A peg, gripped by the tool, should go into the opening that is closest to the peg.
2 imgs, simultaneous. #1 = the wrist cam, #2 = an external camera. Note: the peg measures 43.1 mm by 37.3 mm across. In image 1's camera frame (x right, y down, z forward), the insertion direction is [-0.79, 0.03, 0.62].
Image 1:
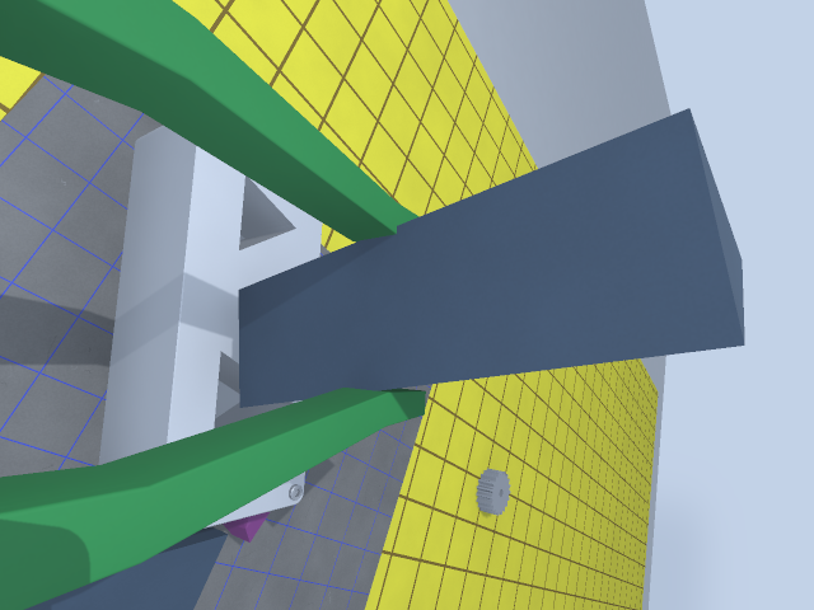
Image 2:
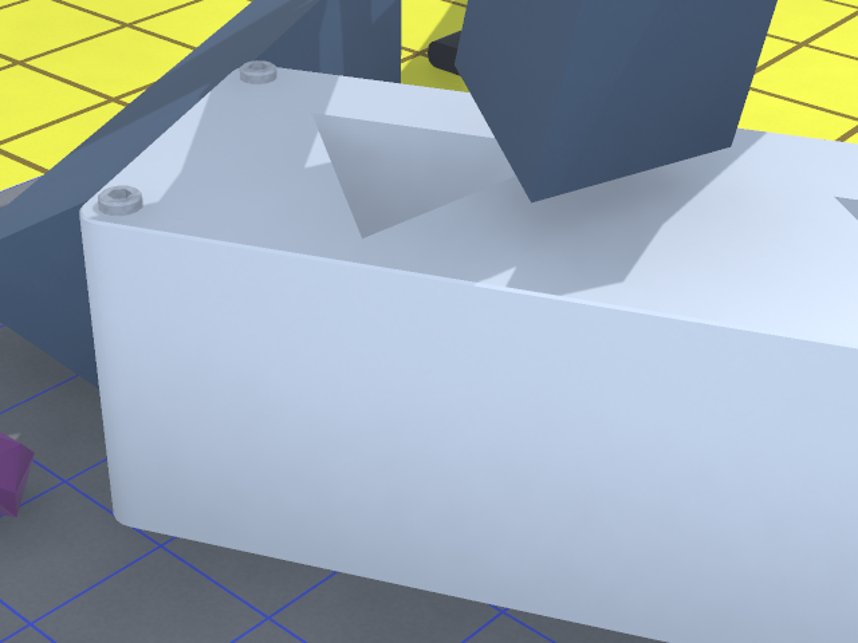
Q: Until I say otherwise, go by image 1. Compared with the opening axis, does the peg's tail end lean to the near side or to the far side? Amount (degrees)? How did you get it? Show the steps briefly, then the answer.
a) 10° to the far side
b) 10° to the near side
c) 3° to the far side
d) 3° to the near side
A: Tip at [268, 348]
50 mm back along its center line: [360, 326]
If it were straight, that would be at [365, 352]
The difference has a component of 6.2 px to the near side
At about 2.18 px/mm, that's 6.2 / 2.18 = 2.8 mm
Its tail end leans asin(2.8 / 50) = 3° that way, so its tip points to the far side
Answer: d
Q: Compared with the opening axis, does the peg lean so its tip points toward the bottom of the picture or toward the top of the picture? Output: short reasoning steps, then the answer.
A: Tip at [268, 348]
50 mm back along its center line: [360, 326]
If it were straight, that would be at [365, 352]
The difference has a component of 25.6 px toward the top of the picture
At about 3.15 px/mm, that's 25.6 / 3.15 = 8.1 mm
Its tail end leans asin(8.1 / 50) = 9° that way, so its tip points toward the bottom of the picture
Answer: down
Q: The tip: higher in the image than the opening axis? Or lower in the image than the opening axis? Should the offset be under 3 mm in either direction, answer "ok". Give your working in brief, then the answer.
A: Tip at [268, 348], opening at [245, 409]
Gap along the axis ≈ 8.9 mm
Pushed straight in, it lands at [254, 348]
Its miss has a component of 61.8 px toward the top of the picture
Scale that way ≈ 2.62 px/mm
Offset = 61.8 / 2.62 = 23.6 mm
Answer: higher
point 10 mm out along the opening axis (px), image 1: [261, 412]
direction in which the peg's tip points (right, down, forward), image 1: [-0.76, 0.20, 0.62]
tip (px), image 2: [572, 134]
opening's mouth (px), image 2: [418, 163]
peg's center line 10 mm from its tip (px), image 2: [589, 69]
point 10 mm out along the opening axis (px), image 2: [418, 101]
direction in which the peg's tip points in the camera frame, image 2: [-0.18, 0.84, 0.51]
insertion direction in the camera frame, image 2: [-0.01, 0.86, 0.51]
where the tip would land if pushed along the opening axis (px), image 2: [569, 191]
